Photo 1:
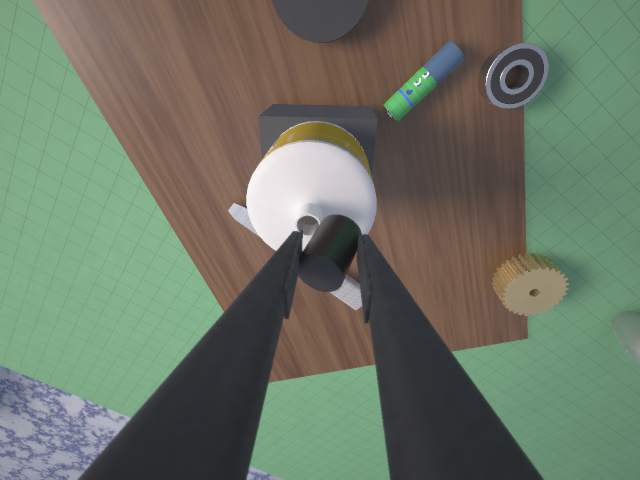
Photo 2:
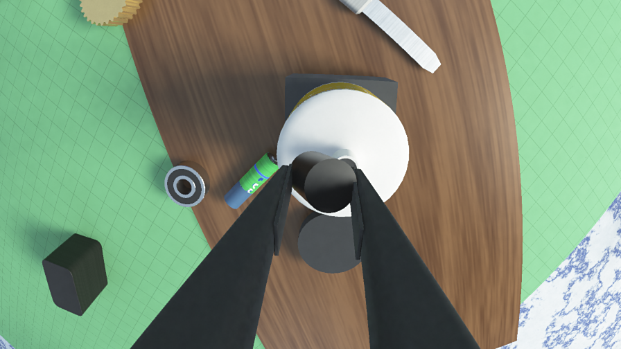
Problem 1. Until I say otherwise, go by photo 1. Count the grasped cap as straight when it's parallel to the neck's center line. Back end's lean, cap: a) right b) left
b
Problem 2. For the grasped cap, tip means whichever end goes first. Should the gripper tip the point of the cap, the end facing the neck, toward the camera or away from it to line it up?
Away from it
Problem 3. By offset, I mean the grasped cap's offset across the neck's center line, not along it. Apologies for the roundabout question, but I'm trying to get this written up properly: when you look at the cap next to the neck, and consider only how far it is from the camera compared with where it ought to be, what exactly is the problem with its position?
It's too close to the camera
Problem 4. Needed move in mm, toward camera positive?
-1.2 mm
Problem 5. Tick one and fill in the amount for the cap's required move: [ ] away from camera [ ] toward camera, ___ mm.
Away from camera, 1.2 mm
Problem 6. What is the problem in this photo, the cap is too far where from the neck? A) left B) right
B
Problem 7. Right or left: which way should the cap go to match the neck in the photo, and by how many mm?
Left, 13.7 mm
